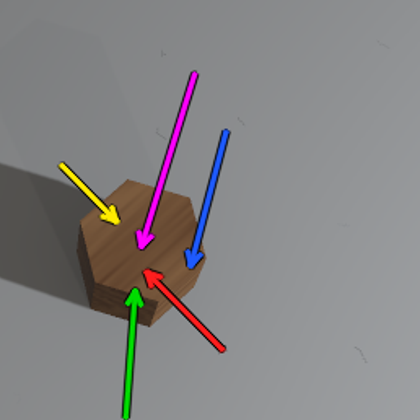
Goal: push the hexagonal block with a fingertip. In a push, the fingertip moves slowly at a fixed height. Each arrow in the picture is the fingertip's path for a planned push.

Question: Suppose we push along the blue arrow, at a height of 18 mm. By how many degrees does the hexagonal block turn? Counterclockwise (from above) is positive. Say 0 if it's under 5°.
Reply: -30
